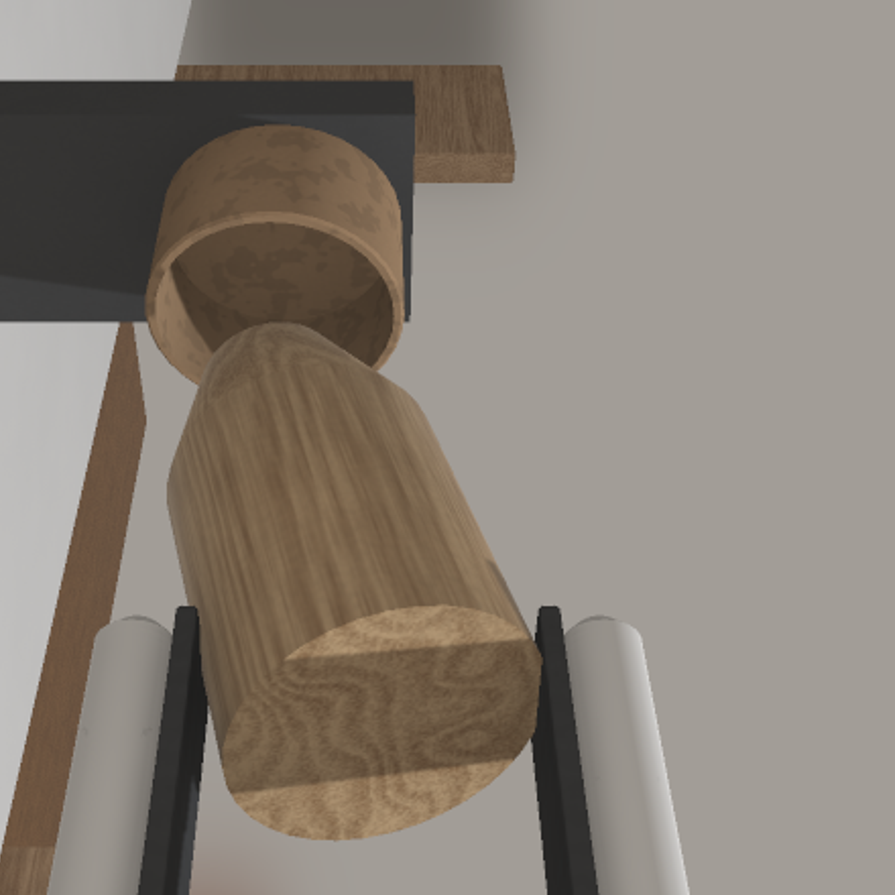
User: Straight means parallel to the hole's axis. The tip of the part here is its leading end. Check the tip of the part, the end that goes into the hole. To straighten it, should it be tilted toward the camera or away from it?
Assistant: Toward the camera

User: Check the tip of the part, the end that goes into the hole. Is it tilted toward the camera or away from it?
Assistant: Away from it

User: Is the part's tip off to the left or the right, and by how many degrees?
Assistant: The left, 14°

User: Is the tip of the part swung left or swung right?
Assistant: It's swung left.
